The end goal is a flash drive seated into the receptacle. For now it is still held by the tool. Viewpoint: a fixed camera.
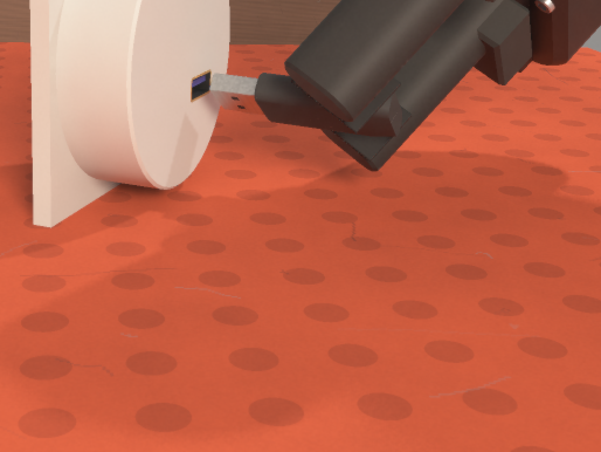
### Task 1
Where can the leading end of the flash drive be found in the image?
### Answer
(218, 91)
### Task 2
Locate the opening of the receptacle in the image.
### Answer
(201, 85)
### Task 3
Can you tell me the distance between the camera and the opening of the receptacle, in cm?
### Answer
25.4 cm
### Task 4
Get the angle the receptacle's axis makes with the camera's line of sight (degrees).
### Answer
70
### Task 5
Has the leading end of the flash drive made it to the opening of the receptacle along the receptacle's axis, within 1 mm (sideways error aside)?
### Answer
no
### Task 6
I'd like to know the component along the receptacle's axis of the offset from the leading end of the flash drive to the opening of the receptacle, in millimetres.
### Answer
4.7
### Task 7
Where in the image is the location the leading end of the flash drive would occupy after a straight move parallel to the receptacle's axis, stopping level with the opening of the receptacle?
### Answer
(200, 89)
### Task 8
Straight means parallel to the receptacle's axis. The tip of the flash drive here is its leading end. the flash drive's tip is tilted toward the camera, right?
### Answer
no
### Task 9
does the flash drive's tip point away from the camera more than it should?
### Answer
yes
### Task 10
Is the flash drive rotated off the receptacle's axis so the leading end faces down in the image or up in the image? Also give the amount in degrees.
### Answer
1° up
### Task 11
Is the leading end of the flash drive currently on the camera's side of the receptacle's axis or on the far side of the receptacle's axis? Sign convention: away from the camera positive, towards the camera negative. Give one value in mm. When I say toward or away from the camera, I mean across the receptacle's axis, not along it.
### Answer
-0.1
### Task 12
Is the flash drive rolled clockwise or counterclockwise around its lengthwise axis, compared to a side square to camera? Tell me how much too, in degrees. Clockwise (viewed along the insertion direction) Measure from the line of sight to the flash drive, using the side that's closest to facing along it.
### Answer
21° clockwise
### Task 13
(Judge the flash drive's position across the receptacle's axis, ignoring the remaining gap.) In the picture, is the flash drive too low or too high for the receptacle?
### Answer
It's too low in the picture.
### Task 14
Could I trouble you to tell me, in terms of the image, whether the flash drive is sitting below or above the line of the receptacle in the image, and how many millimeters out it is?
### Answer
Below, 0.8 mm
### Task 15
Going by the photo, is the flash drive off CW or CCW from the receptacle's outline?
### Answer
It's off 35° CW.
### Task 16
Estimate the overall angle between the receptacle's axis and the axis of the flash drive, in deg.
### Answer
3
